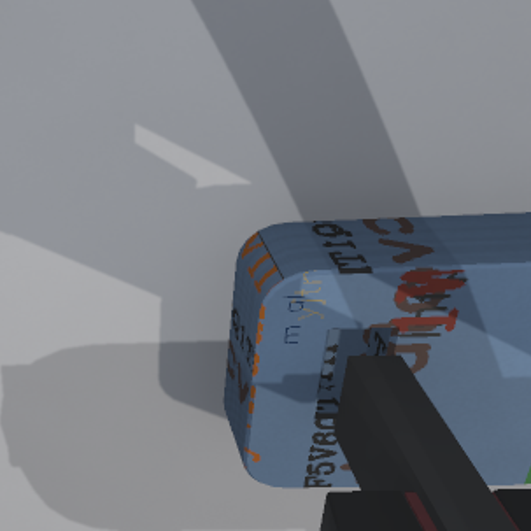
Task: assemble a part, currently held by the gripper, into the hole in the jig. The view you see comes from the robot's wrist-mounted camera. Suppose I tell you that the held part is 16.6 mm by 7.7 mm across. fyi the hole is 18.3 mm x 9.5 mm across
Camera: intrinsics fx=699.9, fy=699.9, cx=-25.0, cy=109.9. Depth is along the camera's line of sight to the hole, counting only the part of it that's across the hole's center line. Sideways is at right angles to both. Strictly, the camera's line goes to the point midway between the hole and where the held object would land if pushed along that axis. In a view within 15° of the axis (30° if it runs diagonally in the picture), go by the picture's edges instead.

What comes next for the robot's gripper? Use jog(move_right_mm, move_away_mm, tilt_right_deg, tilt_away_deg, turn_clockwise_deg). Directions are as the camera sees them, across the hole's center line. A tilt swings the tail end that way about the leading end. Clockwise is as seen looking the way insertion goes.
jog(0.0, 0.0, 1, 0, 0)

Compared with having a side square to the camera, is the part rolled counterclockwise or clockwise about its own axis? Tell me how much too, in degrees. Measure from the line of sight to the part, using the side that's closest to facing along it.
clockwise, 28°
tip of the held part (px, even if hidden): (363,391)
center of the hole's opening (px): (354,375)
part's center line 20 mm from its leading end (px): (430,510)
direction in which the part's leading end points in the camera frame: [0.06, -0.42, 0.90]
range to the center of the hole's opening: 13.6 cm
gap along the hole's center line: 3.4 mm
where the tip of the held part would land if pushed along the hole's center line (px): (354,375)
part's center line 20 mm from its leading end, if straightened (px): (432,510)
